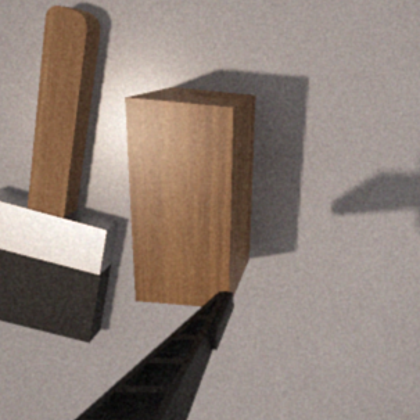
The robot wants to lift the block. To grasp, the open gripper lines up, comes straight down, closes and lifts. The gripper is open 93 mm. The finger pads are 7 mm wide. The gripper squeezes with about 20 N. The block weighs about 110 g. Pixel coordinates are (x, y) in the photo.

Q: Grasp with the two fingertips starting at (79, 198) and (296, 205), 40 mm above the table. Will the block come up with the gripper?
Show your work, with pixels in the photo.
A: Way in: clear.
The fingers overlap it by 9 mm from their tips.
Width at the pads: 41 mm
Once gripped, the pads press on it head-on.
Weight: about 110 g
Center of mass: (198, 192), 1 mm horizontally from the middle of where it's gripped
The pads can hold that.
Answer: Yes
